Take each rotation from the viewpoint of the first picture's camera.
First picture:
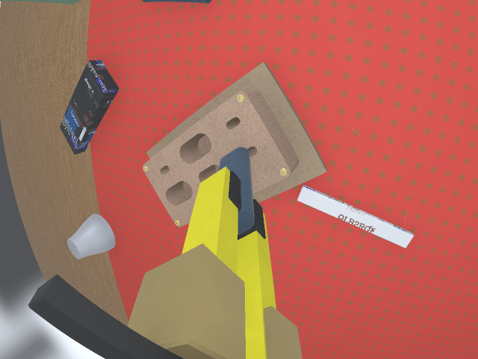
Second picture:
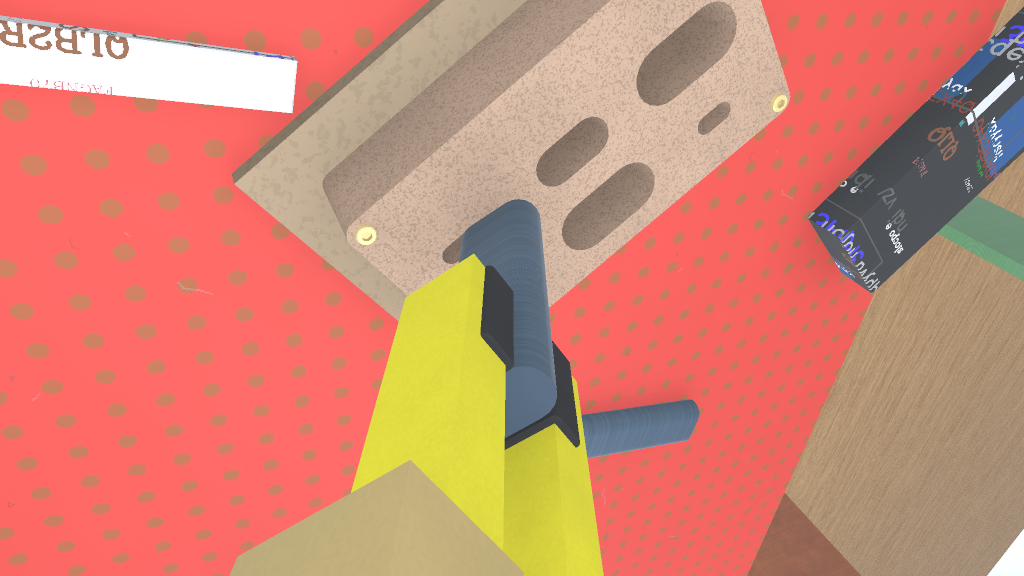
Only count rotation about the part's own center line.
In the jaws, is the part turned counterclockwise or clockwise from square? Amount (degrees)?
0°
